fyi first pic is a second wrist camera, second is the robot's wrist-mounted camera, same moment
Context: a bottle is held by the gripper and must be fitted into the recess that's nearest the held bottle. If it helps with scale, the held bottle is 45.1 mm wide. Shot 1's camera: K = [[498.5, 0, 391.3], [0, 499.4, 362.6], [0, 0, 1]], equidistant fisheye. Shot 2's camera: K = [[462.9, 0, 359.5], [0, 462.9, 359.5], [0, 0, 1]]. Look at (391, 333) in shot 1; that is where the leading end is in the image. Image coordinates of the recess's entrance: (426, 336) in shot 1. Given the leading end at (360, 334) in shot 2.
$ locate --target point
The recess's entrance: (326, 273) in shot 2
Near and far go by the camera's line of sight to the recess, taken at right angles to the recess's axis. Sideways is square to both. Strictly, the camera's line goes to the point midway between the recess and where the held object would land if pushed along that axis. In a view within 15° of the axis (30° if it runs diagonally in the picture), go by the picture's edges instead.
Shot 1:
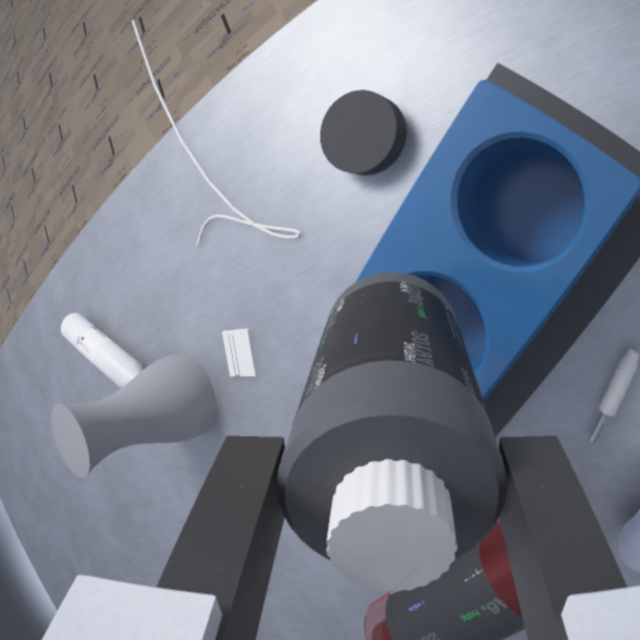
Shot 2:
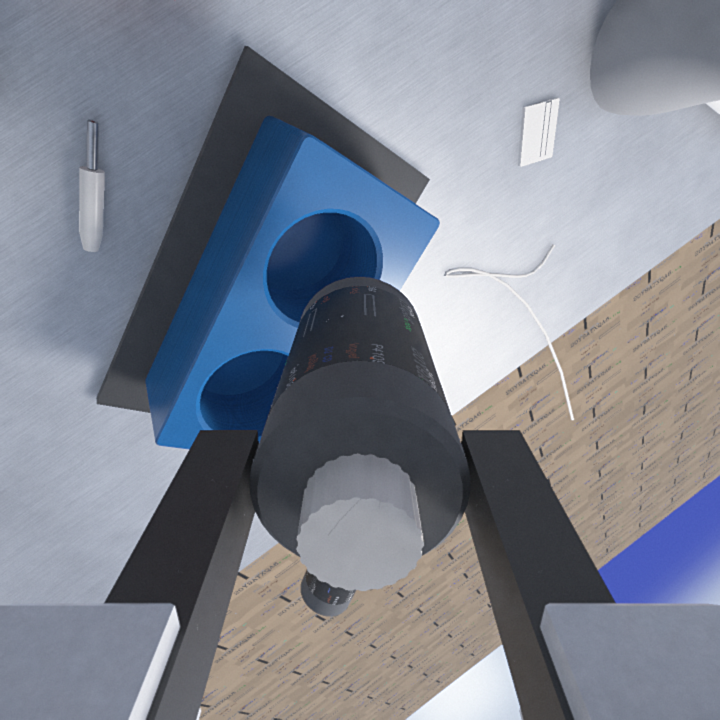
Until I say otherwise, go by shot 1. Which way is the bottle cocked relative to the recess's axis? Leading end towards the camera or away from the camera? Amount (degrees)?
Away, 18 degrees
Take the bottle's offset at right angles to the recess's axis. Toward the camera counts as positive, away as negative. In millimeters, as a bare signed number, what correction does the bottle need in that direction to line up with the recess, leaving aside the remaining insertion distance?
-5.8
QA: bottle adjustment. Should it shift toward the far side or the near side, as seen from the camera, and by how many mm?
Far side, 5.8 mm
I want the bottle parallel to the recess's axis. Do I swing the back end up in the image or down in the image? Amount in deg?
Up, 21 degrees
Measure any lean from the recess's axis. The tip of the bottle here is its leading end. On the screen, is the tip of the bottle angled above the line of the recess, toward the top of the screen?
Yes
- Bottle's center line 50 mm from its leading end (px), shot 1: (391, 407)
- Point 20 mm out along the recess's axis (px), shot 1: (406, 345)
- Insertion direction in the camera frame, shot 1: [0.43, -0.23, 0.87]
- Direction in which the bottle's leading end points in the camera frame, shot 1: [0.00, -0.43, 0.90]
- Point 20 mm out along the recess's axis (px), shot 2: (345, 293)
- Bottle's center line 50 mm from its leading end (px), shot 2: (360, 403)
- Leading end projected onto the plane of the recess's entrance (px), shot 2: (322, 292)
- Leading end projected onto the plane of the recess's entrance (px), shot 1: (431, 317)
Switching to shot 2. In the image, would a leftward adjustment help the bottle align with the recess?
No
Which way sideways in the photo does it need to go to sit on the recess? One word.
right
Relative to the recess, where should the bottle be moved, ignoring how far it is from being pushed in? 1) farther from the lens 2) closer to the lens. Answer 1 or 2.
2
